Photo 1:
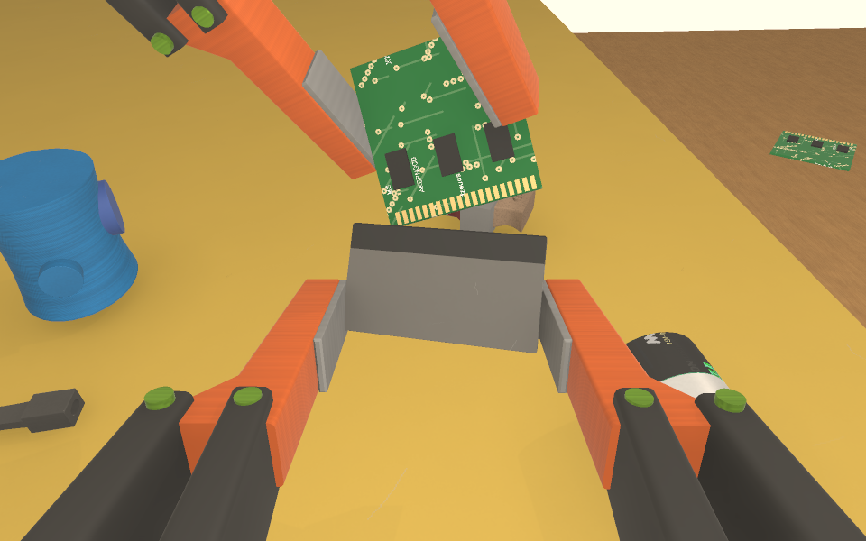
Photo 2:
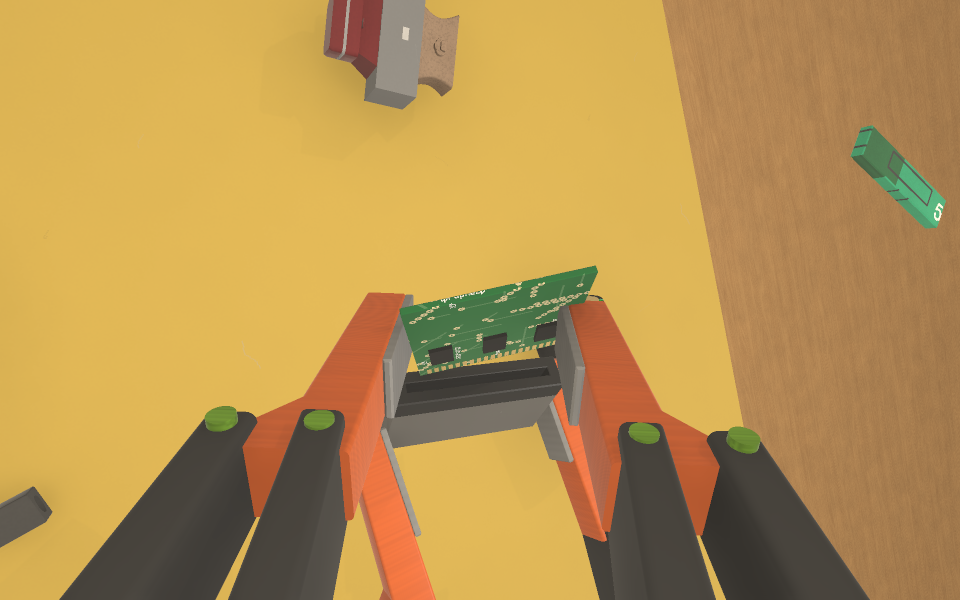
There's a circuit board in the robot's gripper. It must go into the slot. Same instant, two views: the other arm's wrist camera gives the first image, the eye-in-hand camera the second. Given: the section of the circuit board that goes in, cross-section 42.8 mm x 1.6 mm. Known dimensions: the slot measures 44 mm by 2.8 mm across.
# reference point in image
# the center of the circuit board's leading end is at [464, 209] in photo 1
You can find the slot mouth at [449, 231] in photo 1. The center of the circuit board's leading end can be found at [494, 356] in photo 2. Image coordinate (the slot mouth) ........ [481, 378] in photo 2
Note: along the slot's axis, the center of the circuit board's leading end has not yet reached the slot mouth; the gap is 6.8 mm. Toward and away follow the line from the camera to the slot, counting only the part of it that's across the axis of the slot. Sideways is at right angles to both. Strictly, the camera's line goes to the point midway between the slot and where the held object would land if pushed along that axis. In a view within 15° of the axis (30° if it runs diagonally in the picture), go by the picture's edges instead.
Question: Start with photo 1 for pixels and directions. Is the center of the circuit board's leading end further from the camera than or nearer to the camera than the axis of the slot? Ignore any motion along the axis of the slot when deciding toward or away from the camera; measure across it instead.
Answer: Further

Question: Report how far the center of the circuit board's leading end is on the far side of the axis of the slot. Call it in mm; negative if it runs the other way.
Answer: 2.5

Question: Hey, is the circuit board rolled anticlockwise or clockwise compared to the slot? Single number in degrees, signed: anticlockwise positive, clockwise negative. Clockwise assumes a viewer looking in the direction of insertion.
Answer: 0

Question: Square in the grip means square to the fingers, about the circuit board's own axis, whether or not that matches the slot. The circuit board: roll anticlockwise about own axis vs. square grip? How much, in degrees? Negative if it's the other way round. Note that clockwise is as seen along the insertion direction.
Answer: 16

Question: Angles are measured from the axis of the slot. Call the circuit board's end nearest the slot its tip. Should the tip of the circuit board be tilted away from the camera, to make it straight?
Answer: No

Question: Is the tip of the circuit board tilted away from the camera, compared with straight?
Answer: Yes

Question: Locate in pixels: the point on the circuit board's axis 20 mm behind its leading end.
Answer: [446, 137]

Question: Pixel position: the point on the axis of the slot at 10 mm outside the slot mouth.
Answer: [453, 194]

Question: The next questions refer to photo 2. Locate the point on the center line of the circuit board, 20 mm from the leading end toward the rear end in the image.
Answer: [496, 331]

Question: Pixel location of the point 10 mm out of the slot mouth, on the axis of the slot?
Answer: [490, 360]

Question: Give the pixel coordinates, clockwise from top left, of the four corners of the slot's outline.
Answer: [405, 383], [547, 366], [550, 374], [407, 392]

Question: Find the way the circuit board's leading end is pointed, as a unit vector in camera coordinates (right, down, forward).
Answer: [-0.01, 0.40, 0.92]

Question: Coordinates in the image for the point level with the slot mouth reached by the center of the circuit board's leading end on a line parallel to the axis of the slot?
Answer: [487, 368]

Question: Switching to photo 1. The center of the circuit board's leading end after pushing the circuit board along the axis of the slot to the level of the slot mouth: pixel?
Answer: [462, 234]

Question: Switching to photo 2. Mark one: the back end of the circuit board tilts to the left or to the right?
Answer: left

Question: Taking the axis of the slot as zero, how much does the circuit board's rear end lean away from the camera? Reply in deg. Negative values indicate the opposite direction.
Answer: -20
